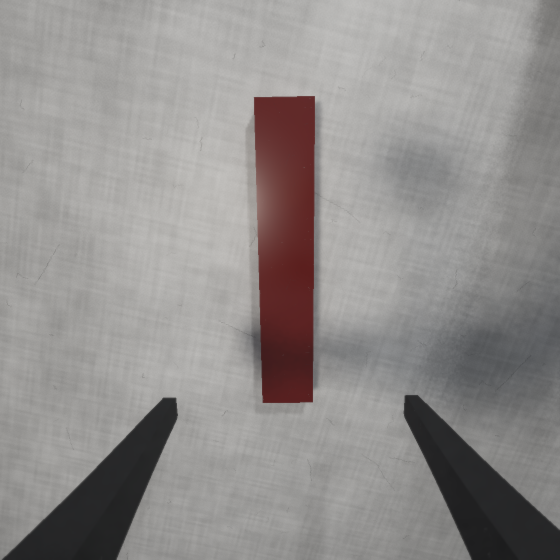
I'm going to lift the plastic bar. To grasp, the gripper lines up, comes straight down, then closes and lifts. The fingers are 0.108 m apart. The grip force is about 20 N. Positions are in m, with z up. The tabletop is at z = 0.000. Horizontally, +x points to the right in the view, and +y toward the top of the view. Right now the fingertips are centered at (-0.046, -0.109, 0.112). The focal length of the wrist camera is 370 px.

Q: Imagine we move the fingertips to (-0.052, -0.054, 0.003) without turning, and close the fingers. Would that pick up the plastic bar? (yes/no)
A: yes
